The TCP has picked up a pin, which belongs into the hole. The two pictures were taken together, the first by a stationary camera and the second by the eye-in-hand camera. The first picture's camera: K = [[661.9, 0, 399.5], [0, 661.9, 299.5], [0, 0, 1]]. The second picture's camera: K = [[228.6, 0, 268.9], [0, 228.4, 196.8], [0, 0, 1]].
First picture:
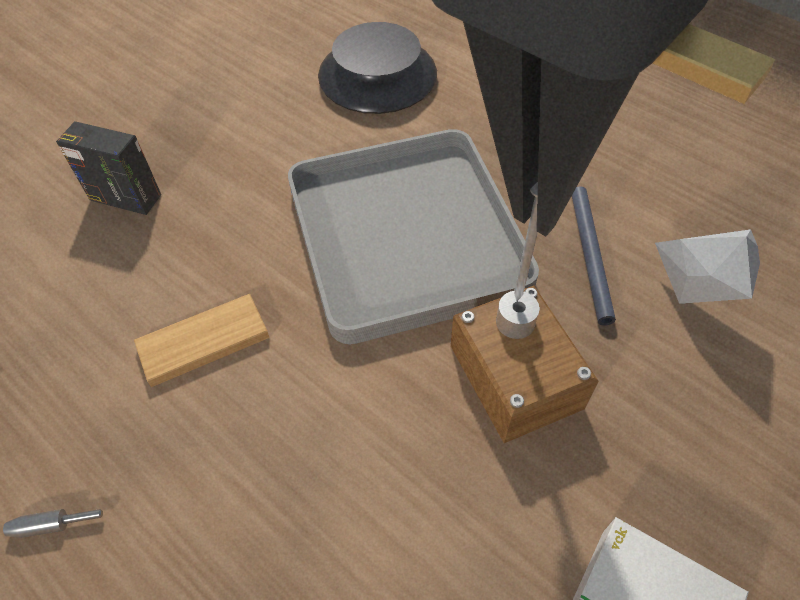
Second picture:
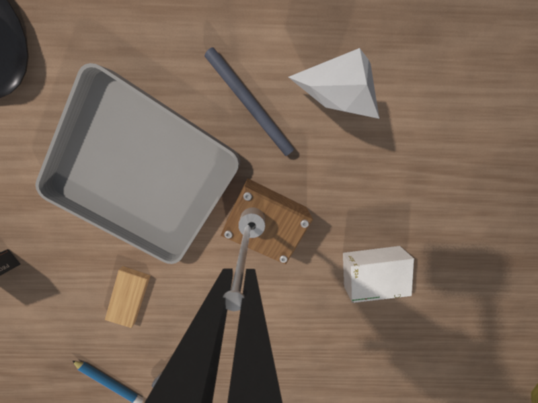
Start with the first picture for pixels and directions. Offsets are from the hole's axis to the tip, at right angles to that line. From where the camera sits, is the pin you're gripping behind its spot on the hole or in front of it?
Behind

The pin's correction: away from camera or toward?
Toward the camera.

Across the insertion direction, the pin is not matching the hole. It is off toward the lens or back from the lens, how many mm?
Back from the lens, 2 mm.

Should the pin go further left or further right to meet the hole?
right

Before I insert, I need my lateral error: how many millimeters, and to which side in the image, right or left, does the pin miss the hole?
2 mm, left

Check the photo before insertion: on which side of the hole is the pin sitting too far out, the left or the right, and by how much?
The left, 2 mm
